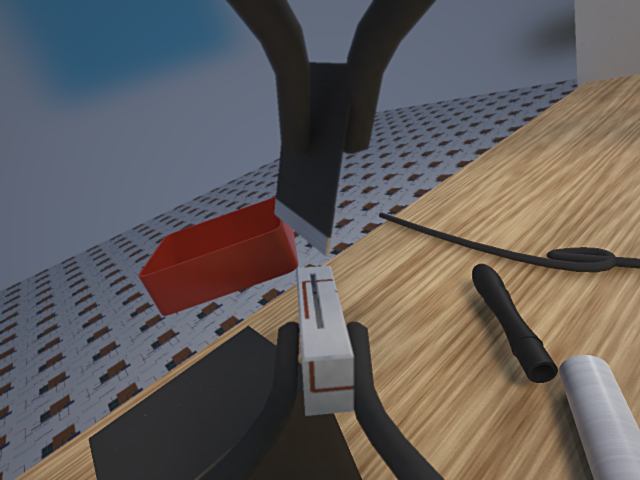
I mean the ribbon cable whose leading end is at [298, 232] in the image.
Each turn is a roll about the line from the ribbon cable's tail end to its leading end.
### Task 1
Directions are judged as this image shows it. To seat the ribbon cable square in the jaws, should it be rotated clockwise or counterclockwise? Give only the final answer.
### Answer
clockwise

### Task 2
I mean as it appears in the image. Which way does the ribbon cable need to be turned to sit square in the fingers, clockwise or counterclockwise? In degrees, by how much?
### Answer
clockwise, 24.5°
